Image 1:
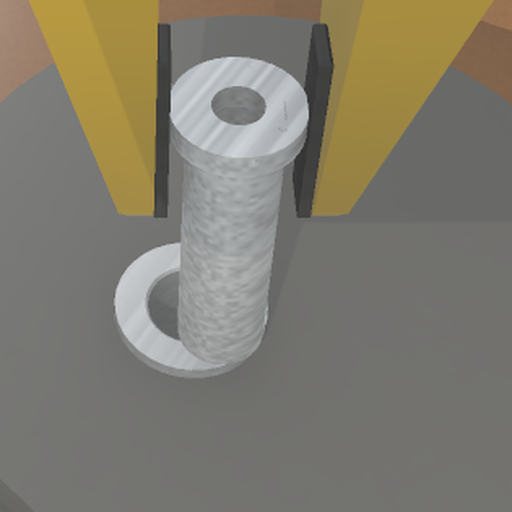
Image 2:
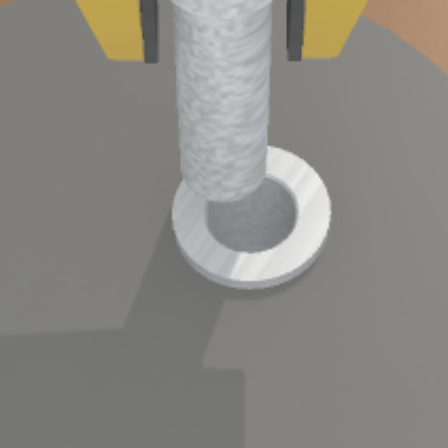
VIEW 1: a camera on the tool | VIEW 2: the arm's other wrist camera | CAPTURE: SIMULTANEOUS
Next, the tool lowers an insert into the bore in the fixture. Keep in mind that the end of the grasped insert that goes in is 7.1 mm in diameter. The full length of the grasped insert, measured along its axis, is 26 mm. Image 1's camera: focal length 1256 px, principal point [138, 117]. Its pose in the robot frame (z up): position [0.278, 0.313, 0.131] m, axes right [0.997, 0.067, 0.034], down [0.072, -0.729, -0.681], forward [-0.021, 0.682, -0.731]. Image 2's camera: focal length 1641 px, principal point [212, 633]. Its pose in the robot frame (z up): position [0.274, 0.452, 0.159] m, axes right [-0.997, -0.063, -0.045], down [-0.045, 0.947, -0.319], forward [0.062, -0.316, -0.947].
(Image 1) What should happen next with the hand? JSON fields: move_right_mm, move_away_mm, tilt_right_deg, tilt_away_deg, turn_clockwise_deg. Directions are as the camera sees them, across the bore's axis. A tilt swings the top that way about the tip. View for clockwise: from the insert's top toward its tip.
{"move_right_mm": -2.7, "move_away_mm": 3.1, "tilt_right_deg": 2, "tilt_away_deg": -1, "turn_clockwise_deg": 0}

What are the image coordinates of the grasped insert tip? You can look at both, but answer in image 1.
[220, 327]

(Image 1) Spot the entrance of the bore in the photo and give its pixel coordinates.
[191, 303]

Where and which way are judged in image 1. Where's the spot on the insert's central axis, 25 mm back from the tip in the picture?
[237, 119]

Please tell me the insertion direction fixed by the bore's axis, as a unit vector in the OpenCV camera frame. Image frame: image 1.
[-0.03, 0.68, 0.73]

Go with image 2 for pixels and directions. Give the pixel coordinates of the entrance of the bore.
[251, 211]

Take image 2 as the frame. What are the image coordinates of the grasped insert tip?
[223, 165]

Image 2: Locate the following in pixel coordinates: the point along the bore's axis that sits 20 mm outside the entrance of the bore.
[244, 54]

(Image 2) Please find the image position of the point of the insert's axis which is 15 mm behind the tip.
[222, 48]

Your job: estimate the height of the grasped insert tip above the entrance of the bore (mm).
1.6 mm

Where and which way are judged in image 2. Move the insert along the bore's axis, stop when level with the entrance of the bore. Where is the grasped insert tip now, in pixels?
[224, 176]

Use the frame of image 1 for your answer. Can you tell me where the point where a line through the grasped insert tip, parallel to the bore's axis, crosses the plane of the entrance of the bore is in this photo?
[218, 338]
